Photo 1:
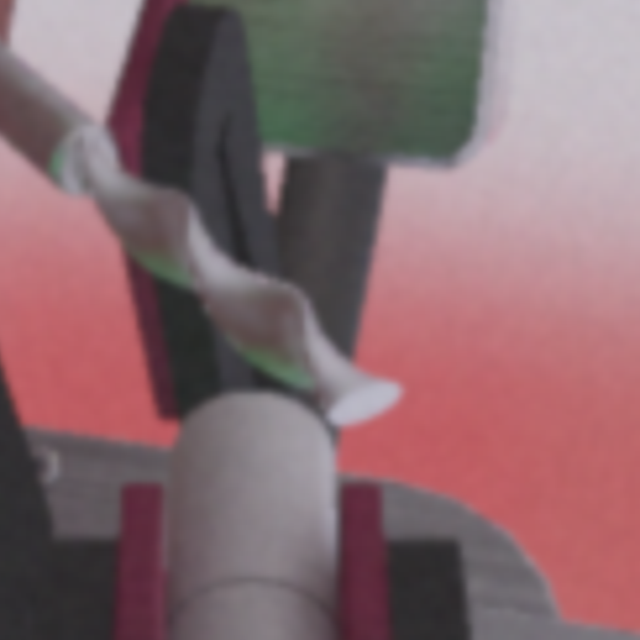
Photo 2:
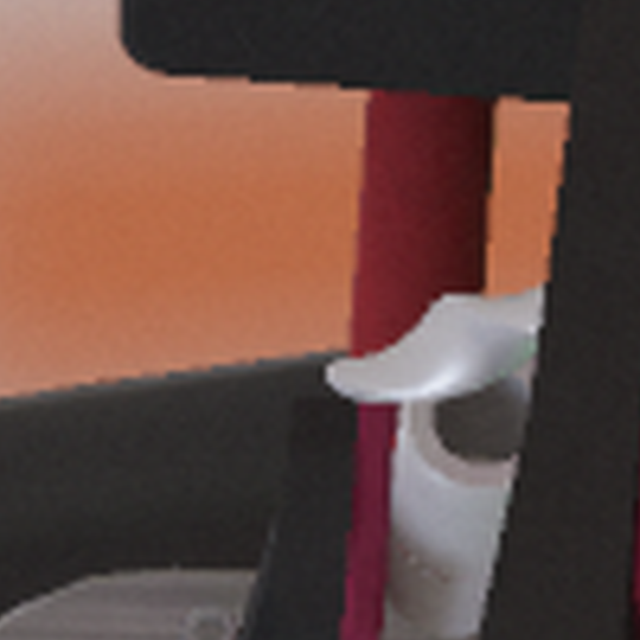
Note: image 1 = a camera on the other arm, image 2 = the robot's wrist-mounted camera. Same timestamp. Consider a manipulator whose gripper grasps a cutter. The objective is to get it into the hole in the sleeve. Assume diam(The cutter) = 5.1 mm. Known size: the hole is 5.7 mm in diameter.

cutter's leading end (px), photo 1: (365, 403)
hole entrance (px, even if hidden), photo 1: (251, 451)
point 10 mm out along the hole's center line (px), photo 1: (251, 343)
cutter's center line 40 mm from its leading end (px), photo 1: (23, 109)
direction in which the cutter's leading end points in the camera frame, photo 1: [0.55, 0.54, -0.64]
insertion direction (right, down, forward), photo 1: [0.00, 0.67, -0.74]
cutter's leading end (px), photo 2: (366, 381)
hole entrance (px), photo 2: (485, 415)
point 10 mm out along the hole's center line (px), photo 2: (498, 348)
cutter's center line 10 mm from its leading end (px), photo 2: (482, 333)
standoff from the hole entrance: 4.4 mm
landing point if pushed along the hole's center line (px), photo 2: (363, 409)
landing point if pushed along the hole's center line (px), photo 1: (367, 451)
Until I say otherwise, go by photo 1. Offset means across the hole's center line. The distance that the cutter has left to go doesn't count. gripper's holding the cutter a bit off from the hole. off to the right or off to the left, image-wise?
to the right
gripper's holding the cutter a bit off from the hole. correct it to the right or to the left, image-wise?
to the left
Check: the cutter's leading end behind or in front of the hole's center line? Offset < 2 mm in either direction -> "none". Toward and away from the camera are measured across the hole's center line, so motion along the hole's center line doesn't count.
none
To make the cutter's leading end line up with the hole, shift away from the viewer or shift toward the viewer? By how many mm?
toward, 0.3 mm
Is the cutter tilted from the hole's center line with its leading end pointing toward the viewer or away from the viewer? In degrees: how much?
toward, 1 deg
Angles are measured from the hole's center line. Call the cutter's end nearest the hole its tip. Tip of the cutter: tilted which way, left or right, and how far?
33° to the right
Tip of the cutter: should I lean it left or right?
Left.
